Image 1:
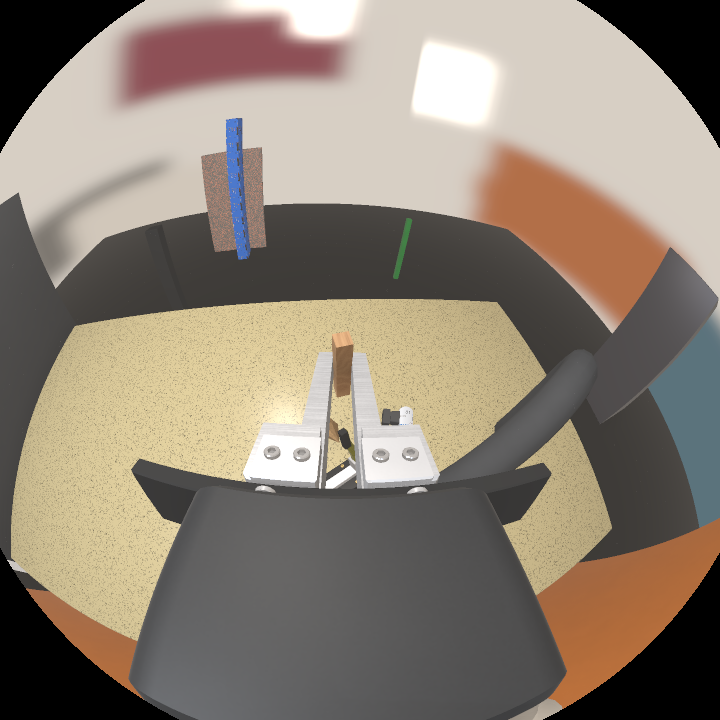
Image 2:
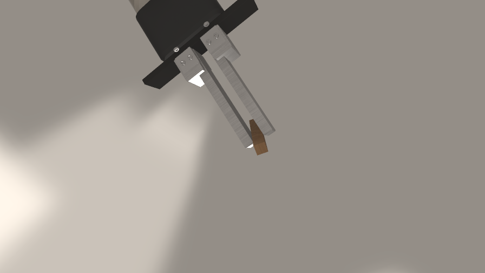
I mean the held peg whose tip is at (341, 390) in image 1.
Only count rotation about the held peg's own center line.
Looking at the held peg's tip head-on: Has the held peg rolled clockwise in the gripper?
Yes
